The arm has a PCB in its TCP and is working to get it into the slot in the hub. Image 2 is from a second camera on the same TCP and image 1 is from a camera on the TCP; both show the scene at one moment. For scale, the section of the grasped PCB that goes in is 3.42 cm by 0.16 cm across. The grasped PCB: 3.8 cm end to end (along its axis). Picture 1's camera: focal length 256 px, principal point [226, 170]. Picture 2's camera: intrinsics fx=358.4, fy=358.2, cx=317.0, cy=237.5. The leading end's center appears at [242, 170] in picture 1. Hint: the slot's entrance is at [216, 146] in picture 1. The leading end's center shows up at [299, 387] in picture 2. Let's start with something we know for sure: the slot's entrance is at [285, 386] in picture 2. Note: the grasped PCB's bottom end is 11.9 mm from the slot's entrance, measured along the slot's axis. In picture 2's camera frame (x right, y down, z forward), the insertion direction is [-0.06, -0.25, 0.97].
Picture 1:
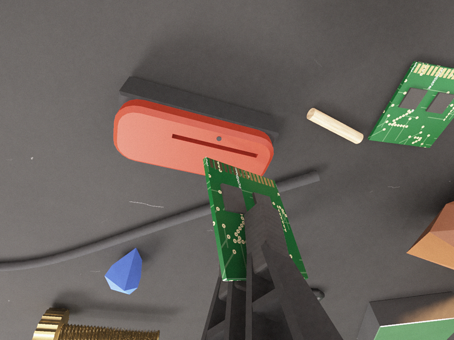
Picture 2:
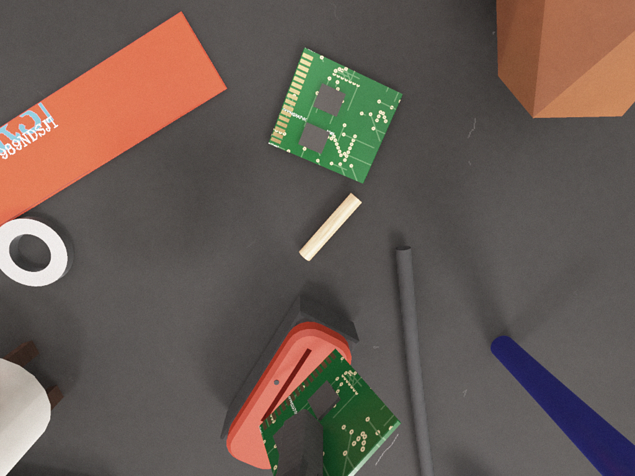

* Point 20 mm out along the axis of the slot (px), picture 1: [216, 180]
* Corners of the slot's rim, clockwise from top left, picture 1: [172, 133], [258, 154], [256, 157], [171, 137]
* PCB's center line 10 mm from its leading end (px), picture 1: [248, 194]
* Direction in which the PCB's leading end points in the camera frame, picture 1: [-0.18, -0.80, 0.57]
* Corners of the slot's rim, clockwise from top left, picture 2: [307, 348], [312, 350], [265, 422], [260, 420]
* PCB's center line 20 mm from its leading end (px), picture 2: [320, 427]
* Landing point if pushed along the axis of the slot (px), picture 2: [299, 365]
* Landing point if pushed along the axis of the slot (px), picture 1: [239, 151]
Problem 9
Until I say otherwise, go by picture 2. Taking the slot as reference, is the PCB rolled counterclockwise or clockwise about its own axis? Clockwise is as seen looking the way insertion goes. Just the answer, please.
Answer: Clockwise
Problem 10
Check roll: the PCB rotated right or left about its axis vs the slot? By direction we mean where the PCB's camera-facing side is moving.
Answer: Right
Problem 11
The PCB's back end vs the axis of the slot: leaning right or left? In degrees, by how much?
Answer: Right, 17°
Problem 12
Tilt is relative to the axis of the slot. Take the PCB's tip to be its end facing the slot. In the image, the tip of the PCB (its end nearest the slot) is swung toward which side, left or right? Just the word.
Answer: left
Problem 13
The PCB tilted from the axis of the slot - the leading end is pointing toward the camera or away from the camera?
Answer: Away
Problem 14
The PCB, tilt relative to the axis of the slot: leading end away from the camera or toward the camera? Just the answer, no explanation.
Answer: Away
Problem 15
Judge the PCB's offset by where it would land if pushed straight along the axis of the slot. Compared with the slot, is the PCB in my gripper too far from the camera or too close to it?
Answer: It's too close to the camera.
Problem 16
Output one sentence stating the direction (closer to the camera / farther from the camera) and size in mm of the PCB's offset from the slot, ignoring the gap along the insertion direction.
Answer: The PCB is 8.6 mm closer to the camera.
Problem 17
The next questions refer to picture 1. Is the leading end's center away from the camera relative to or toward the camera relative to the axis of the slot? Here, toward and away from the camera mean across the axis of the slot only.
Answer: Away
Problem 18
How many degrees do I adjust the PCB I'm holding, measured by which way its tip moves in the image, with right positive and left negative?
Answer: 7°
